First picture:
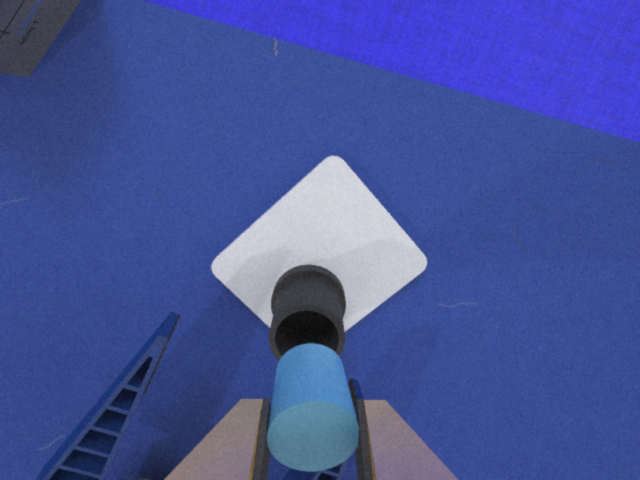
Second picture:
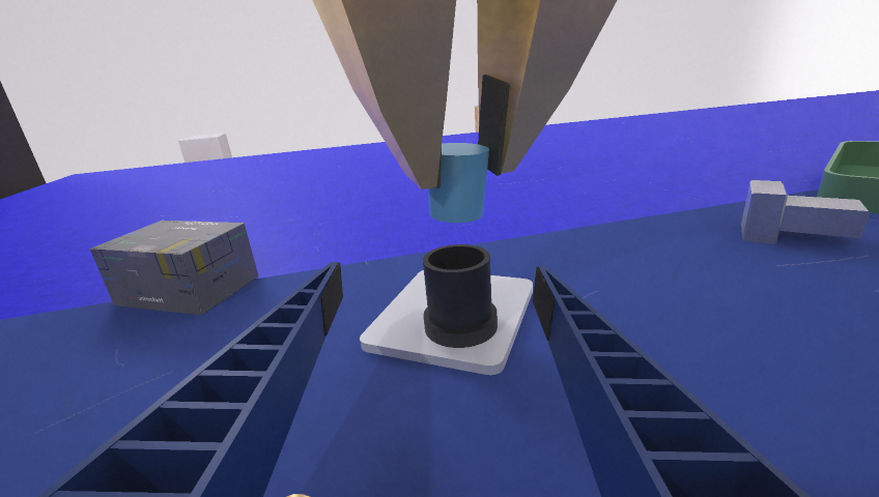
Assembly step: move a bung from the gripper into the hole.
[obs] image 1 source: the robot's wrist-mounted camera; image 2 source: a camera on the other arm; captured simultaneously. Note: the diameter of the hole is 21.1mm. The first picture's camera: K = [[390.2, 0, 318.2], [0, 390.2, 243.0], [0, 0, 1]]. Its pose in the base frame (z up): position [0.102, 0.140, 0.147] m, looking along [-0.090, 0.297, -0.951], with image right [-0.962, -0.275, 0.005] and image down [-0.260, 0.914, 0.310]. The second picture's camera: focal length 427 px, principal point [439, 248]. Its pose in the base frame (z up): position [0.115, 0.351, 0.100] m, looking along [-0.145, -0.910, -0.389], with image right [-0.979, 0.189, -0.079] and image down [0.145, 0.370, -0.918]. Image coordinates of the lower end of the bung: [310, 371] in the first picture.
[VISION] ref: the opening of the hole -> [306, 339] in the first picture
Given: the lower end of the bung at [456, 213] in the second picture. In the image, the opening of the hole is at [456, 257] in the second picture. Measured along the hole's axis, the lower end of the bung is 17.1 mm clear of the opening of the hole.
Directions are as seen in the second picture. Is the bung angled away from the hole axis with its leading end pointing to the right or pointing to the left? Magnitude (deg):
Left, 4 degrees
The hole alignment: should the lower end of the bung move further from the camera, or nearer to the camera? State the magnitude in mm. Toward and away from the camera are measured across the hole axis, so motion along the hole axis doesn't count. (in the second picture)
Nearer, 0.6 mm
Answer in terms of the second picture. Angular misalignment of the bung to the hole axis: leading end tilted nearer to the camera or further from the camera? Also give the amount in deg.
Further, 1 degree
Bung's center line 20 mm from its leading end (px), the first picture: [313, 426]
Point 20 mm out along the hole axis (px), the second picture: [452, 206]
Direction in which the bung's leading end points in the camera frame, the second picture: [0.01, 0.91, 0.41]
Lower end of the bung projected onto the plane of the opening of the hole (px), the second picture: [459, 256]
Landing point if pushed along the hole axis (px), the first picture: [310, 339]
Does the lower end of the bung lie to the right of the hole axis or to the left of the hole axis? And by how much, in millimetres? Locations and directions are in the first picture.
Right, 1.3 mm
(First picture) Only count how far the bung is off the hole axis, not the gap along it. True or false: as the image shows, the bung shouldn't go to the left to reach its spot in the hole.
False
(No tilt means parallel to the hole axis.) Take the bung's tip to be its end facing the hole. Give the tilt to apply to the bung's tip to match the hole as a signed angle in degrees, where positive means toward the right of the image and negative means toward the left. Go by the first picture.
+3°
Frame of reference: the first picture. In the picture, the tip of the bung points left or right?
left
